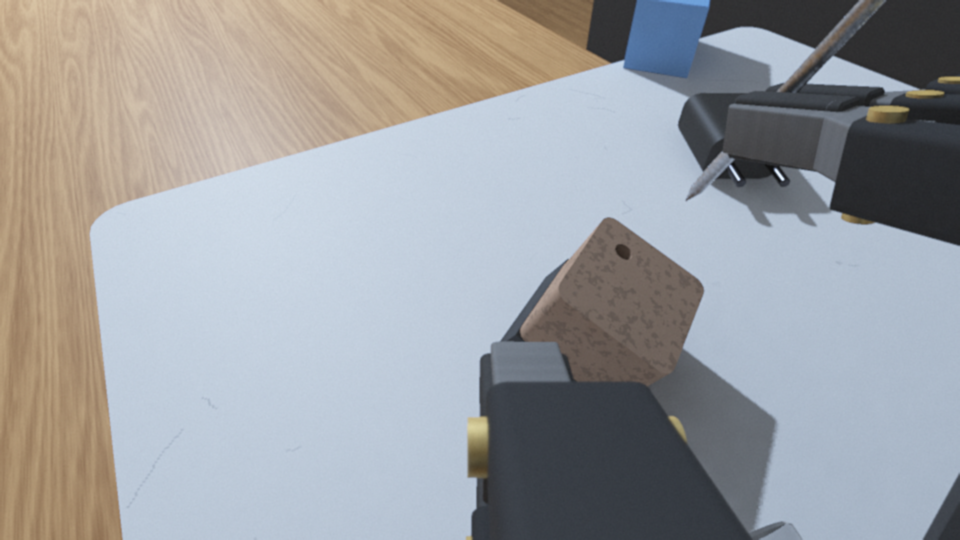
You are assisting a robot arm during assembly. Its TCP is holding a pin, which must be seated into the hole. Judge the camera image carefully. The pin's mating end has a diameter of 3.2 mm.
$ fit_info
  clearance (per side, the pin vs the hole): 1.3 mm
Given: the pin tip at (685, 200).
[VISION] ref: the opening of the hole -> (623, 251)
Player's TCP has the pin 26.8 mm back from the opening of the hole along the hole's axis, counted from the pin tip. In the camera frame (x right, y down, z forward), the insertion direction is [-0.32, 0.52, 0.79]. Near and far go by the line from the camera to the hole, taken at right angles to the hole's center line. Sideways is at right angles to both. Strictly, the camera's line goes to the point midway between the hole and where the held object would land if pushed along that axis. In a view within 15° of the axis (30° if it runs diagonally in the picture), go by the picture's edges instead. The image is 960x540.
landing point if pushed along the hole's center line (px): (628, 257)
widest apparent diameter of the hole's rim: 19 px
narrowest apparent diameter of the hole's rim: 13 px
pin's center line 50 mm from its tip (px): (852, 22)
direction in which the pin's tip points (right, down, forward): [-0.24, 0.50, 0.83]
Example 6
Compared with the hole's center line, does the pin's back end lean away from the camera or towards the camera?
towards
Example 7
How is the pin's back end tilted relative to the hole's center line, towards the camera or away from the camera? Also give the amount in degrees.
towards, 5 degrees
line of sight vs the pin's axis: 52 degrees
